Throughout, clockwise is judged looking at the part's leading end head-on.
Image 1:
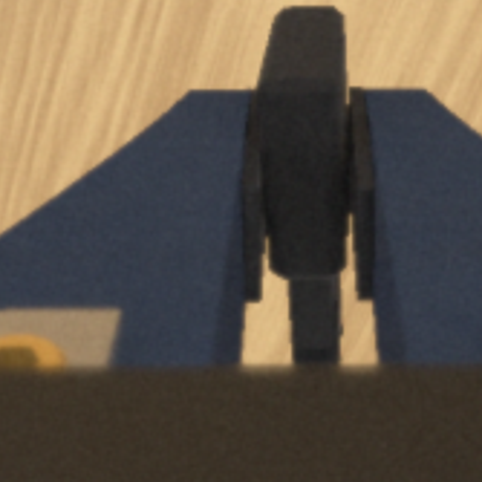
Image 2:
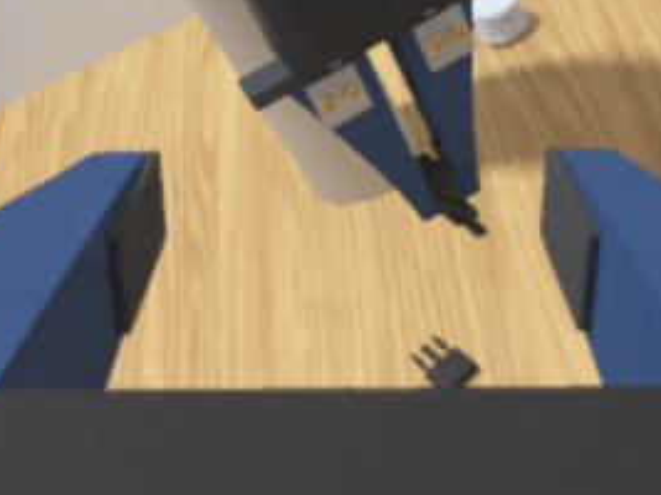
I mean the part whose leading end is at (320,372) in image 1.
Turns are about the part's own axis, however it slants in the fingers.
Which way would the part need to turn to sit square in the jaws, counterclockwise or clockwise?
clockwise

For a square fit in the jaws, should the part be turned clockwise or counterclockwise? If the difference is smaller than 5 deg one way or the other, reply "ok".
ok
